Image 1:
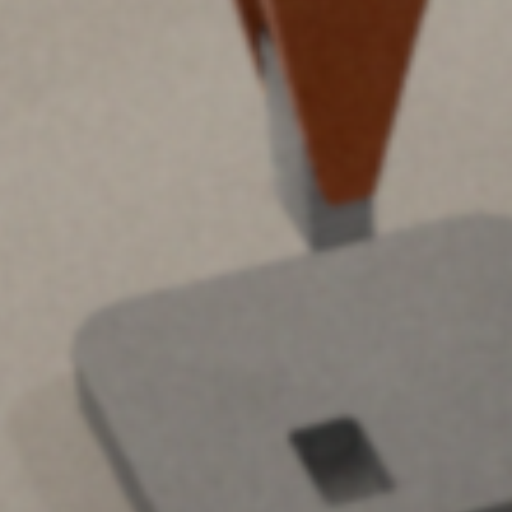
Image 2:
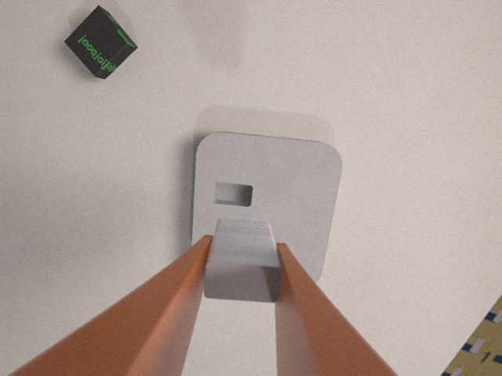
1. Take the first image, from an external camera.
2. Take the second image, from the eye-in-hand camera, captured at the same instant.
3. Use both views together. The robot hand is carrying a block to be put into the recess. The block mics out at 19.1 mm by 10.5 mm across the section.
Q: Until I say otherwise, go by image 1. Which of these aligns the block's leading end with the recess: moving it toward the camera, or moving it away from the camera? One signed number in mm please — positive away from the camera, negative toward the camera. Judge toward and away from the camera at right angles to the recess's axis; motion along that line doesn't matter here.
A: -7.3
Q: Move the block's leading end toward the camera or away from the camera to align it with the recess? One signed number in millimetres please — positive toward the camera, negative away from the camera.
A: 7.3
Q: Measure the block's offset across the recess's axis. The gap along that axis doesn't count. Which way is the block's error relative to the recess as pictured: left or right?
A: Left
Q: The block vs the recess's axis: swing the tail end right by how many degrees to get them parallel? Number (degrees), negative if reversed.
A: 1.4
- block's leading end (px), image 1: (324, 213)
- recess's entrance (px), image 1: (341, 460)
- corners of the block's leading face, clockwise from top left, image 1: (270, 190), (335, 173), (378, 237), (313, 254)
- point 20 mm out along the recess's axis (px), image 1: (336, 360)
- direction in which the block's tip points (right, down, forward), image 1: [0.02, 0.85, 0.53]
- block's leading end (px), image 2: (242, 233)
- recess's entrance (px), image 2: (232, 194)
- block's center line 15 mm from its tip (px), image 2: (242, 254)
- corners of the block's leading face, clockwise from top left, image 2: (217, 217), (270, 222), (267, 249), (215, 245)
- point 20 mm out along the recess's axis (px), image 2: (228, 207)
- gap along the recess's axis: 42.8 mm
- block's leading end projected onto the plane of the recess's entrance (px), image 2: (246, 198)
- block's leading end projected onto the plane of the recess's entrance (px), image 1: (334, 431)
